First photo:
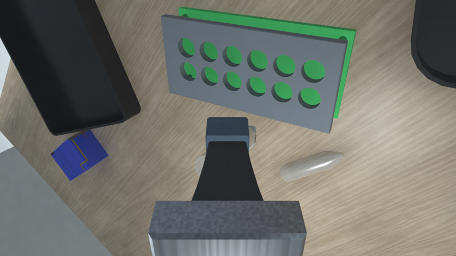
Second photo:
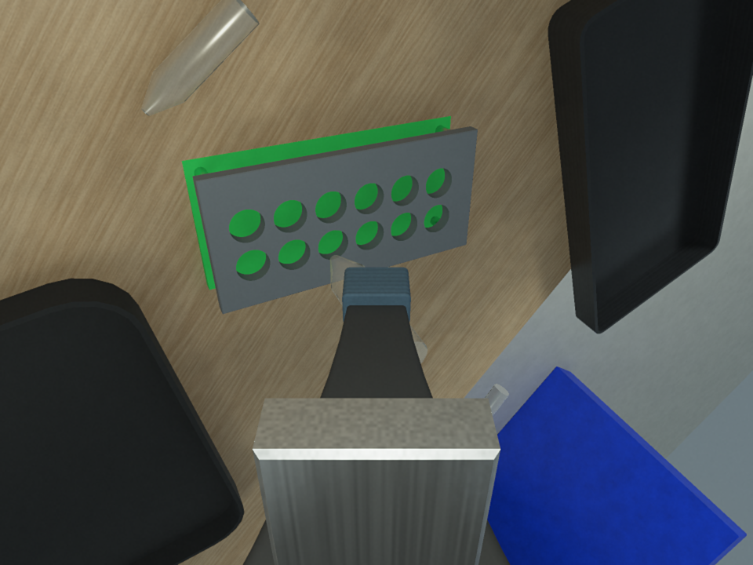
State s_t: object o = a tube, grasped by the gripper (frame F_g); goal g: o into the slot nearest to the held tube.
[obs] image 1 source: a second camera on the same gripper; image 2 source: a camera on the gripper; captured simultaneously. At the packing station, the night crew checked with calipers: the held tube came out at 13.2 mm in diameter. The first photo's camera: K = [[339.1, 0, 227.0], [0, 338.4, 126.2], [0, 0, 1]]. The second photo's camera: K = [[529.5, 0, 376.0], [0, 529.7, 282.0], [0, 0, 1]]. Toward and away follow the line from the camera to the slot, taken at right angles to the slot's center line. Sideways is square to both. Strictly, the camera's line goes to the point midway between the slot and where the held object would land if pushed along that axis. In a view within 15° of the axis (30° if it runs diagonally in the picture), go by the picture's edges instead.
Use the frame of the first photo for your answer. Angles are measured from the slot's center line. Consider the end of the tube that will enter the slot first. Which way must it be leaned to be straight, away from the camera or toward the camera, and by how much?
Toward the camera, 7°
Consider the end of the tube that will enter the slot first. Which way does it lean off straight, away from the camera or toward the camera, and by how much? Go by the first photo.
Away from the camera, 7°
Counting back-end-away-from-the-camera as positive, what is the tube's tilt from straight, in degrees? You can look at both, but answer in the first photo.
-7 degrees
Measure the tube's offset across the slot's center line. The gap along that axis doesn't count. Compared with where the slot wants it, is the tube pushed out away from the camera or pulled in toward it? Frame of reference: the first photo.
Pushed out
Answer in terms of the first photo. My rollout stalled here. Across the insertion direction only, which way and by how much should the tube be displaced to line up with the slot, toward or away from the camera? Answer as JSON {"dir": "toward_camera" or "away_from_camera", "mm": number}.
{"dir": "toward_camera", "mm": 2}
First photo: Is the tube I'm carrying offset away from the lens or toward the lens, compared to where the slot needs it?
It's offset away from the lens.
